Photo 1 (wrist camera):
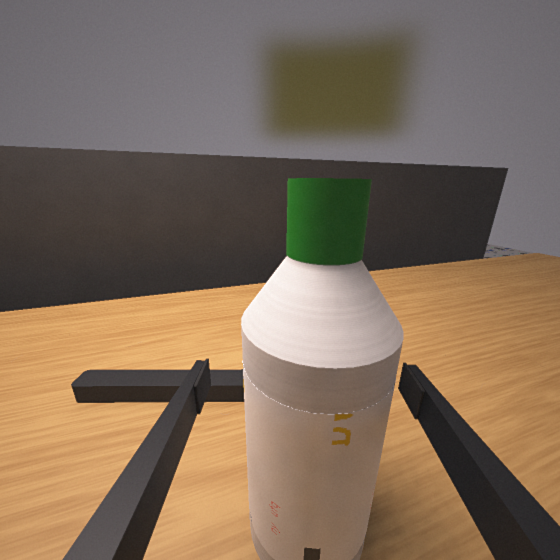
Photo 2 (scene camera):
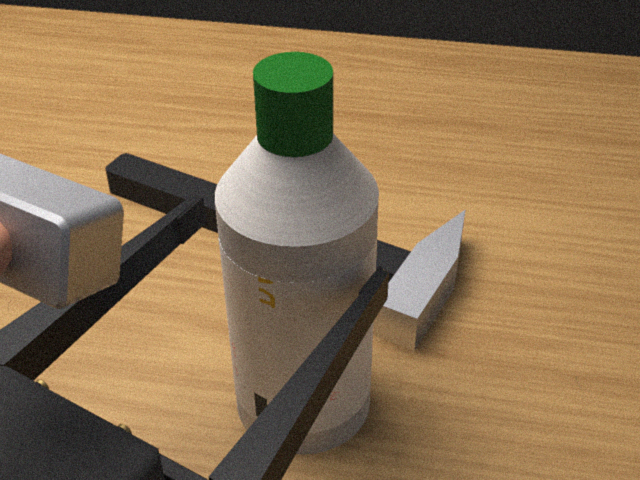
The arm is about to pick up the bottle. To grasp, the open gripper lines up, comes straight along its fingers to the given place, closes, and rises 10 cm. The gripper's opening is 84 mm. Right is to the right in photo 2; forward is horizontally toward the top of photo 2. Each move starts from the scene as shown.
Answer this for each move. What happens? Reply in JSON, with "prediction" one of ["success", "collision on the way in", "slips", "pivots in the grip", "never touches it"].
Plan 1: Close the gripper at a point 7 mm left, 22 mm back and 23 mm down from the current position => {"prediction": "slips"}
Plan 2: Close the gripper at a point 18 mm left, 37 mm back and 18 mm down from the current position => {"prediction": "never touches it"}
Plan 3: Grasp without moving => {"prediction": "success"}
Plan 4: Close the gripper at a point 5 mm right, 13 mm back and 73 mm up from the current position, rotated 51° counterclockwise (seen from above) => {"prediction": "slips"}
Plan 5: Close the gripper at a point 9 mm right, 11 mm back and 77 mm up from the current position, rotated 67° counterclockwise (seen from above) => {"prediction": "slips"}
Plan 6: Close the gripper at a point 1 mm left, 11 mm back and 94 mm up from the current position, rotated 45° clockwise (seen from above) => {"prediction": "never touches it"}
